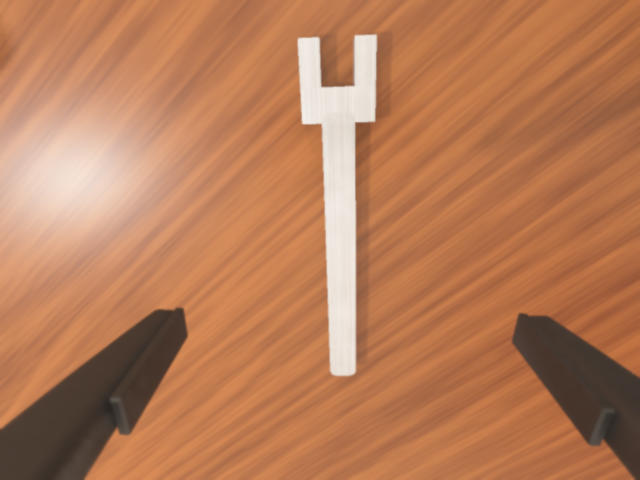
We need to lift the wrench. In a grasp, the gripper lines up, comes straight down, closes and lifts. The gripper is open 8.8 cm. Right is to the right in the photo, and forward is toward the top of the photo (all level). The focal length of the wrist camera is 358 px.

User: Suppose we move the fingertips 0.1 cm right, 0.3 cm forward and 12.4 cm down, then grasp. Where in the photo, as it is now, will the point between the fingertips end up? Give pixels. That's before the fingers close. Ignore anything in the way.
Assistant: (339, 195)

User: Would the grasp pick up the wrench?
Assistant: No

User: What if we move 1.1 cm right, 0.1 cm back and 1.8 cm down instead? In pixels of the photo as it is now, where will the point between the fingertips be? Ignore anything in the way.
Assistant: (381, 294)

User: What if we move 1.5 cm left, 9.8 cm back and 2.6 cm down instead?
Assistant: (304, 478)
